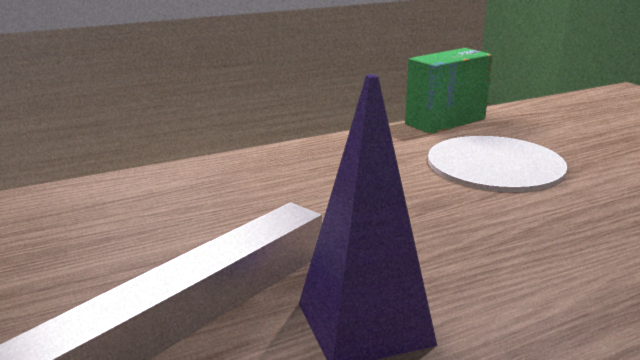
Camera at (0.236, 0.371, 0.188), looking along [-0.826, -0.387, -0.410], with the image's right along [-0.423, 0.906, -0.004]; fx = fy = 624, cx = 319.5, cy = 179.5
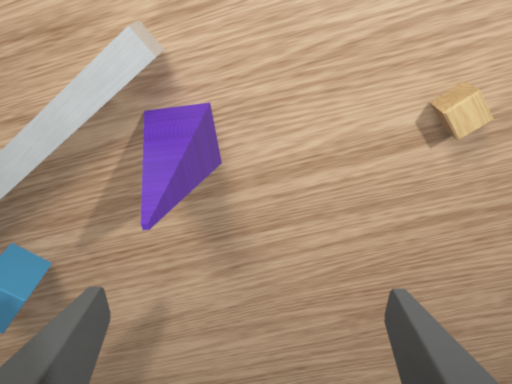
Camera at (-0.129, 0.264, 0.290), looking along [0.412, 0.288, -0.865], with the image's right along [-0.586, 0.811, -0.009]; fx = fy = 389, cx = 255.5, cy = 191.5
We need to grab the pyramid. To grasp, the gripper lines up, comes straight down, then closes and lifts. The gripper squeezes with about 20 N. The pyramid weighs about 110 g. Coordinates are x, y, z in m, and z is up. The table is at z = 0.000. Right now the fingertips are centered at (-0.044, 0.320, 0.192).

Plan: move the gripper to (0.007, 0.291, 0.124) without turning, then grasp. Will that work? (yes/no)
no
